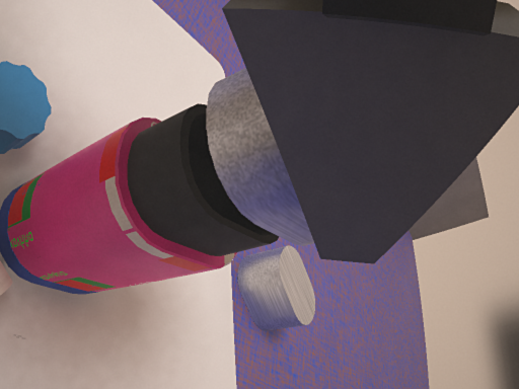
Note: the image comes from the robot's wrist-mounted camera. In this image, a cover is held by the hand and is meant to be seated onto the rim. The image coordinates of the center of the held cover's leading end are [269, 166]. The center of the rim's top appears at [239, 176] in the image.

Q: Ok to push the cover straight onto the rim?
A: Yes. It's lined up and straight, so slide it straight on.

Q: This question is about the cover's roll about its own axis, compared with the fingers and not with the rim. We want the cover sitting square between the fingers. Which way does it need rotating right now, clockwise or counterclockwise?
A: It needs rotating clockwise, by 27°.

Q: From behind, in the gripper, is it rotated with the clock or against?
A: against

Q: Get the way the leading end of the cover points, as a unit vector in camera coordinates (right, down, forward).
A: [-0.84, 0.31, 0.44]

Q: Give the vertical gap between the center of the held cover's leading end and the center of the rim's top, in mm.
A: 9.4 mm

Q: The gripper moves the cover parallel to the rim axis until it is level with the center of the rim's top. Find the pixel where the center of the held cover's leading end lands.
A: [240, 176]

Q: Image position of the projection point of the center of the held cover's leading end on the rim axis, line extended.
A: [269, 166]
